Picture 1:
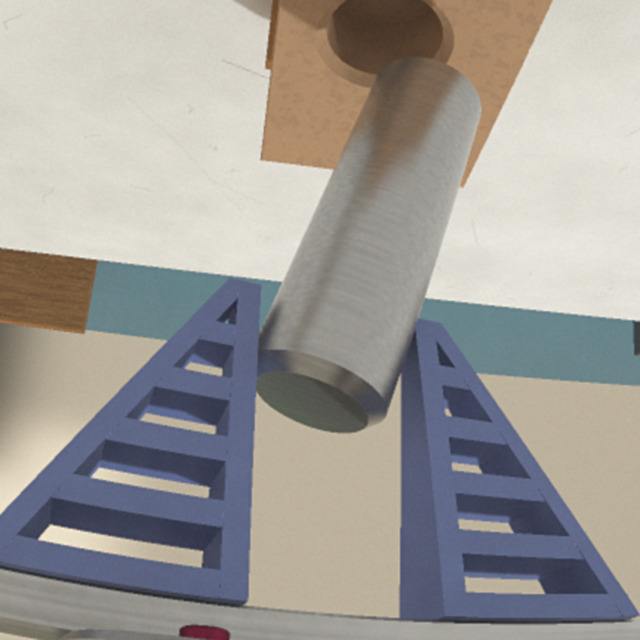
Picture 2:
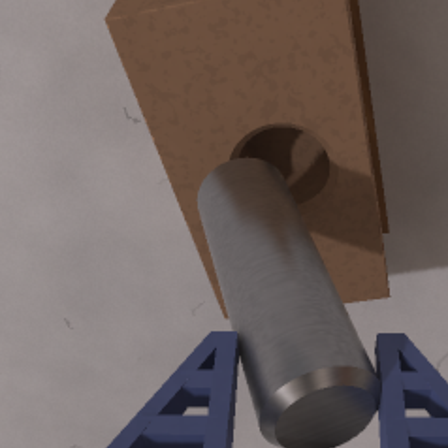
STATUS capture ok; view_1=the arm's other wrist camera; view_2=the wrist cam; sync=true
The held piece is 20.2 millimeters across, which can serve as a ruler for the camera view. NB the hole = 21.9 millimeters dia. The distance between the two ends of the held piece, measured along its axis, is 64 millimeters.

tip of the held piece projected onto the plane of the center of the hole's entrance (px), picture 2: (244, 169)
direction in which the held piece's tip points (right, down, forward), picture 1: [0.33, -0.77, 0.55]
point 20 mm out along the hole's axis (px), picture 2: (280, 225)
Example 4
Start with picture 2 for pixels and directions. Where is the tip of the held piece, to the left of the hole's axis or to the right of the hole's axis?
left
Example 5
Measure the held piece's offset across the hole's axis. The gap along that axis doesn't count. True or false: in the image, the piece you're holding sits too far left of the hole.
True
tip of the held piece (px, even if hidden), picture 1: (429, 95)
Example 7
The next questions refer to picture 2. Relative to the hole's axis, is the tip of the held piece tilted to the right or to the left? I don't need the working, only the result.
left
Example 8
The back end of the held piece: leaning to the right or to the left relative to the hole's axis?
right
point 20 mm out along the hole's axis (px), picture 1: (383, 121)
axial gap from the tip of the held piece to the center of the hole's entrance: 9.5 mm
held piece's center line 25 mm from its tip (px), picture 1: (392, 192)
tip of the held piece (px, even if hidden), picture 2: (240, 193)
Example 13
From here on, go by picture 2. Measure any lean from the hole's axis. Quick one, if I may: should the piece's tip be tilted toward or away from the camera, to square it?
Toward
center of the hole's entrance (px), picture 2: (283, 173)
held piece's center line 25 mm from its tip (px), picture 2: (266, 262)
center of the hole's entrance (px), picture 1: (384, 41)
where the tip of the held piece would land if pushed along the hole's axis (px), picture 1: (427, 59)
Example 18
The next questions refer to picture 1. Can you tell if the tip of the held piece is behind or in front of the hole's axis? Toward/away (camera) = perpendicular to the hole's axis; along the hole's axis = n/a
behind
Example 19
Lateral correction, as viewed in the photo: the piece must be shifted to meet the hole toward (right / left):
Left
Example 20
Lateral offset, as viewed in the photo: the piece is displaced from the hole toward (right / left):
Right
